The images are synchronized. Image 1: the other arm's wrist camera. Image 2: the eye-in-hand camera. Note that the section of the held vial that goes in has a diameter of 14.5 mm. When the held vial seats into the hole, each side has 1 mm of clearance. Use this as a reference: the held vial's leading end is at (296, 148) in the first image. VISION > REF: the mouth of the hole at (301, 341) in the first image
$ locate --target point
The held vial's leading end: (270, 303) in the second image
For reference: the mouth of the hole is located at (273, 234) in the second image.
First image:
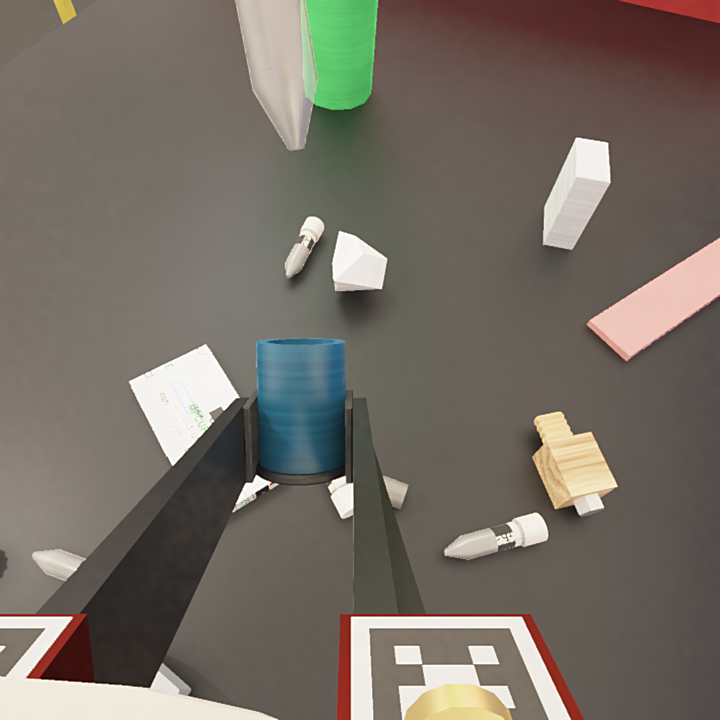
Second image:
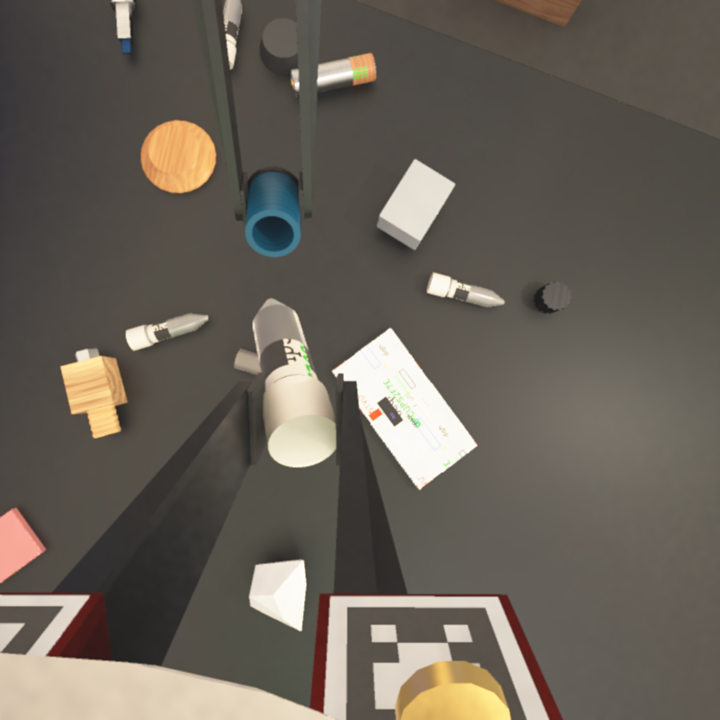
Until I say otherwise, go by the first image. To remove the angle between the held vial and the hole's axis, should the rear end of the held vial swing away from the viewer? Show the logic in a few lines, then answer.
If it were straight, the held vial would be seen about 105° from end-on
It's seen about 96° from end-on
Its rear end leans 105 - 96 = 9° toward the viewer, so its tip points away from the viewer
Final answer: Yes
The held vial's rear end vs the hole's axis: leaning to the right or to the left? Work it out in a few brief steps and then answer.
Tip at (296, 148)
20 mm back along its center line: (279, 50)
If it were straight, that would be at (295, 54)
The difference has a component of 15.9 px to the left
At about 4.61 px/mm, that's 15.9 / 4.61 = 3.4 mm
Its rear end leans asin(3.4 / 20) = 10° that way, so its tip points to the right
Final answer: Left
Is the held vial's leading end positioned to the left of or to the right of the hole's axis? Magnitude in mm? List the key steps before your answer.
Tip at (296, 148), hole at (301, 341)
Gap along the axis ≈ 44.1 mm
Pushed straight in, it lands at (299, 342)
Its miss has a component of 2.1 px to the left
Scale that way ≈ 4.17 px/mm
Offset = 2.1 / 4.17 = 0.5 mm
Final answer: 0.5 mm left
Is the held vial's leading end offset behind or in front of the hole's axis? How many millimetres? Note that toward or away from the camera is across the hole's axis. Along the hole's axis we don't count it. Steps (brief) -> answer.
The first image: tip at (296, 148), hole at (301, 341)
The second image: tip at (270, 303), hole at (273, 234)
Let g be the gap along the axis, d the offset away from the first image's camera, and s the offset to the right in the first image
s ≈ -0.5 mm
In the first image it looks 43.7 mm out along the axis: 1.0 g + 0.09 d = 43.7
In the second image it looks 22.4 mm out along the axis: 0.55 g + 0.82 d + 0.17 s = 22.4
Solving: g = 43.9 mm, d = -2.0 mm
Final answer: 2.0 mm in front
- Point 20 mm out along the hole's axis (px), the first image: (300, 257)
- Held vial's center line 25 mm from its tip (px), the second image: (281, 346)
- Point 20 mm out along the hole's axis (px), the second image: (272, 265)
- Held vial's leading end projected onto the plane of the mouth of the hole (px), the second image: (273, 229)
